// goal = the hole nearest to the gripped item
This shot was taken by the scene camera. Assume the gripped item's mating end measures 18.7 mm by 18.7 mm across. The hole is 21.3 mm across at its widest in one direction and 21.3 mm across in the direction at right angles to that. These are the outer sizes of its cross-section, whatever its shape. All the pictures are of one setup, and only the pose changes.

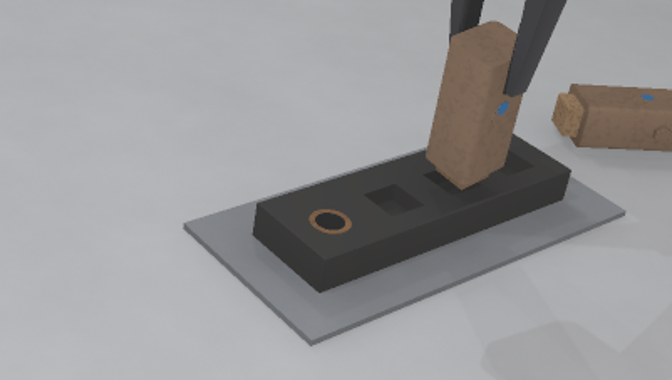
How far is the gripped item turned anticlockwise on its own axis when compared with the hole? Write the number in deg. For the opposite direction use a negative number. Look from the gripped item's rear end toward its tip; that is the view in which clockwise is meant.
1

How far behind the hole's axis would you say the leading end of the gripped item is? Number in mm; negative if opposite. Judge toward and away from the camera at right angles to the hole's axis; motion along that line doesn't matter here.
-0.4

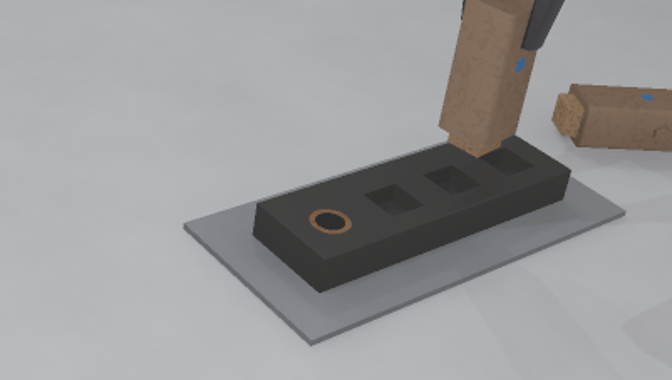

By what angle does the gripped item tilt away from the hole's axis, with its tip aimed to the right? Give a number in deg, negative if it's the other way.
0

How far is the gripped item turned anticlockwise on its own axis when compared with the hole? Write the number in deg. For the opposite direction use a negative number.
8

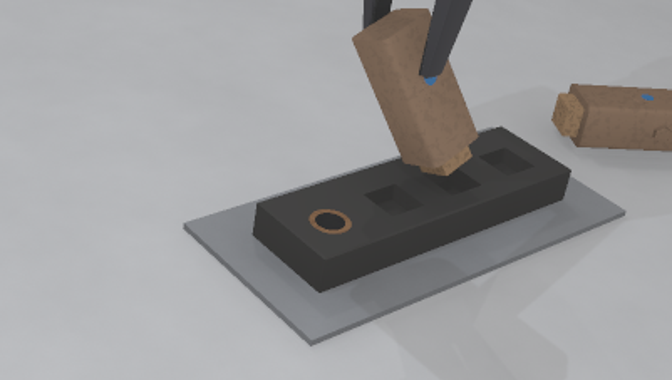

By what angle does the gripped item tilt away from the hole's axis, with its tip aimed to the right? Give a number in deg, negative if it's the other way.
31

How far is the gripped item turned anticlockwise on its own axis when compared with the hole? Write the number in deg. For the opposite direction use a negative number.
0

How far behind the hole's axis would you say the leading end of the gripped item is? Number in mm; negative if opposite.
-2.6

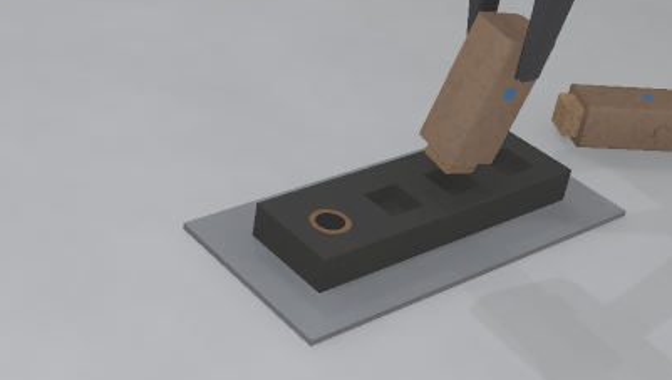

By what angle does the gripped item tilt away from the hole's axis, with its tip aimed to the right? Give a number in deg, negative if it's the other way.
-13

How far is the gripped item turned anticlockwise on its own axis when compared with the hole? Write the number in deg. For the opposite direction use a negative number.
-6

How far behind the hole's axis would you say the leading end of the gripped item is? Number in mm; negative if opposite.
1.3

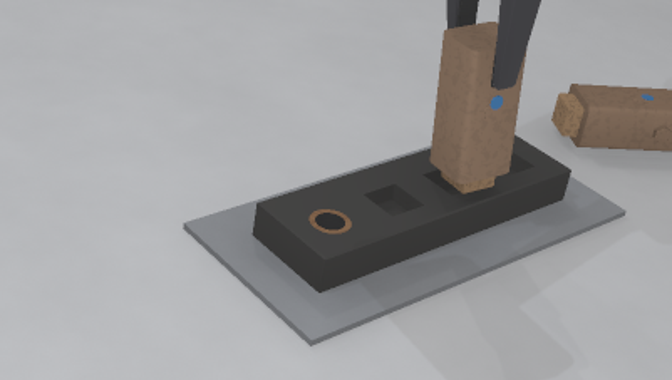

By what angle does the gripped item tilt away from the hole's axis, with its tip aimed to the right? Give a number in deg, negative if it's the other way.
6

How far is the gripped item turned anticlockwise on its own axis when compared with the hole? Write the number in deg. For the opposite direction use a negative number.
-11

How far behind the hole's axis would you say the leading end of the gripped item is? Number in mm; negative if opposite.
-1.5

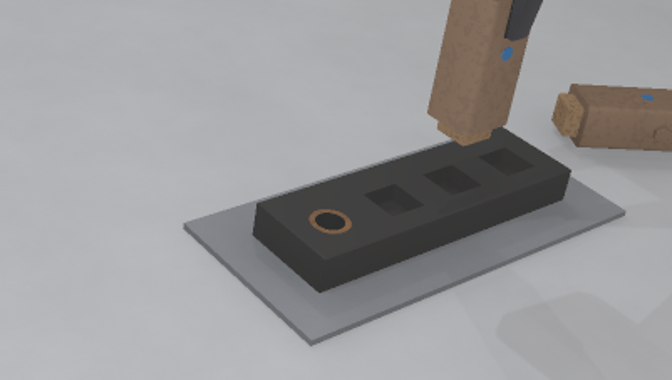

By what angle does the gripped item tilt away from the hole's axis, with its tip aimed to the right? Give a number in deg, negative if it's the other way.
0

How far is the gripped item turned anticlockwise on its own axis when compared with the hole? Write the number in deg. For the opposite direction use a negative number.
0

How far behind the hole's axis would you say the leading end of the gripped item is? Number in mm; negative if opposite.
0.0

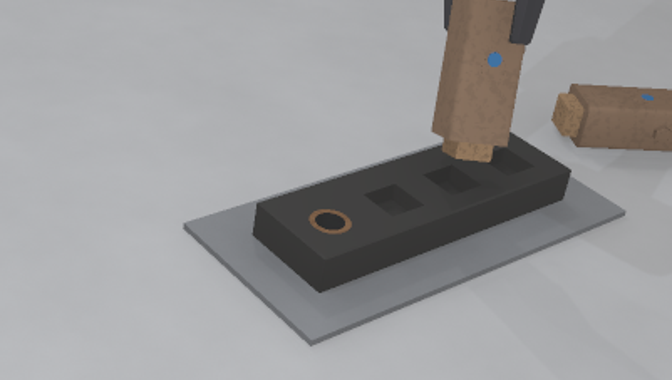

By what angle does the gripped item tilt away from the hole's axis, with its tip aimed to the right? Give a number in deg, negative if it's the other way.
4

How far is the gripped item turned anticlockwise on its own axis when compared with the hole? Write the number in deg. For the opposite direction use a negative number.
-27
